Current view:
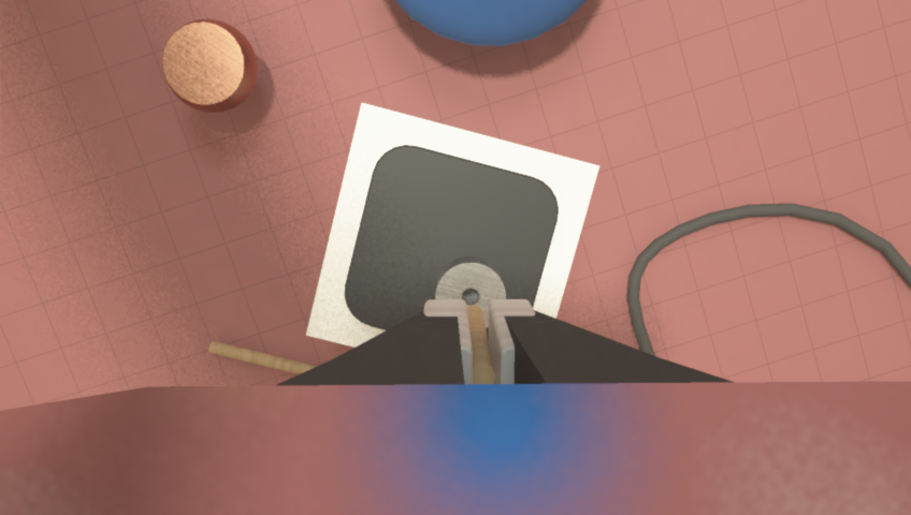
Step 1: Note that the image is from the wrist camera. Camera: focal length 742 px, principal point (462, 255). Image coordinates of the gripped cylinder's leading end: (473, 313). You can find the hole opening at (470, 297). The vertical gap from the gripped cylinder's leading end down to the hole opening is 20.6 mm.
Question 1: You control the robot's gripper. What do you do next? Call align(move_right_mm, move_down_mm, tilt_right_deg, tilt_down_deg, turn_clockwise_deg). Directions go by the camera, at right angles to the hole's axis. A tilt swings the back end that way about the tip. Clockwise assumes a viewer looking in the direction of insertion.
align(0.0, 0.0, 0, 0, 0)
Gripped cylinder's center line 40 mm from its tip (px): (480, 360)
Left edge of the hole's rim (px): (462, 297)
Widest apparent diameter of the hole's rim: 17 px
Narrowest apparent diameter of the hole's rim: 17 px
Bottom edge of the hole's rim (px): (470, 305)
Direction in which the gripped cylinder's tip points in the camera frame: [-0.02, -0.14, 0.99]
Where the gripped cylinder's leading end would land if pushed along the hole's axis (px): (470, 297)
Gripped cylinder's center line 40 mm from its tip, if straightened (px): (480, 359)
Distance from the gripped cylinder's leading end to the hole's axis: 0 mm
